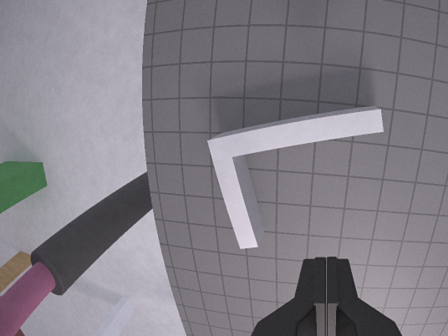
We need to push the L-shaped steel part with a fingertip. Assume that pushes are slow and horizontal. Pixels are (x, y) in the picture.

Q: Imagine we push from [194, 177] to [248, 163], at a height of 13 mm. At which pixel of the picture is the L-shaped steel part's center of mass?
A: [272, 158]

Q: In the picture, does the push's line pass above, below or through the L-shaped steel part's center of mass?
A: Through it

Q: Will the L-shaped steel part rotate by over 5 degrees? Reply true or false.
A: false
